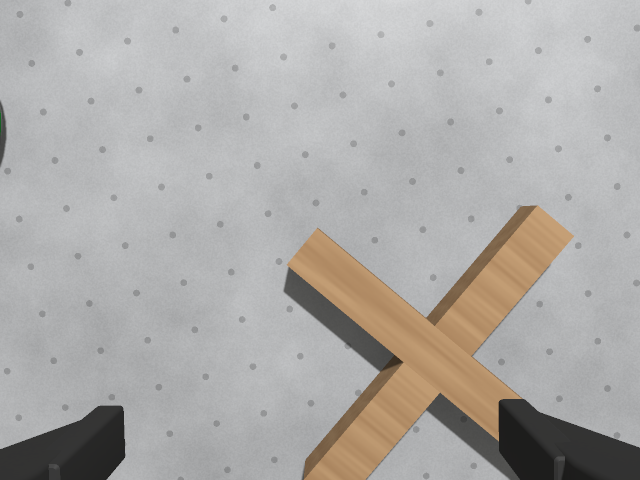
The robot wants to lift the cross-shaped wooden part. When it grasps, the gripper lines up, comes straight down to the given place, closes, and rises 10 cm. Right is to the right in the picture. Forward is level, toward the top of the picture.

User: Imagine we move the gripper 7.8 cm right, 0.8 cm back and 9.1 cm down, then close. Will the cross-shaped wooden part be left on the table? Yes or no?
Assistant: Yes

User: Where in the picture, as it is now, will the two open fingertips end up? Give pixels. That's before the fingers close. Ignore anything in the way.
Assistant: [399, 361] and [614, 357]

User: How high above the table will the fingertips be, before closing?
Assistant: 0.4 cm
